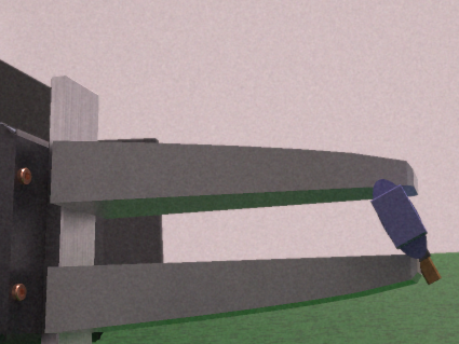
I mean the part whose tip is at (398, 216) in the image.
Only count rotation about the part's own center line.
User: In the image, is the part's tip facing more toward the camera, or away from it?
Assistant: Toward
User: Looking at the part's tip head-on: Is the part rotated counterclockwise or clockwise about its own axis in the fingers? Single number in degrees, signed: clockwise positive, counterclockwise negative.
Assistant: -27
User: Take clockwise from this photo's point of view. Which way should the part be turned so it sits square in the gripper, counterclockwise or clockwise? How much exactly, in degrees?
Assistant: Clockwise, 27 degrees
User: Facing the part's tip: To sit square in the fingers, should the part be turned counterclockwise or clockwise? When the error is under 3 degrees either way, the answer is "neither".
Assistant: Clockwise
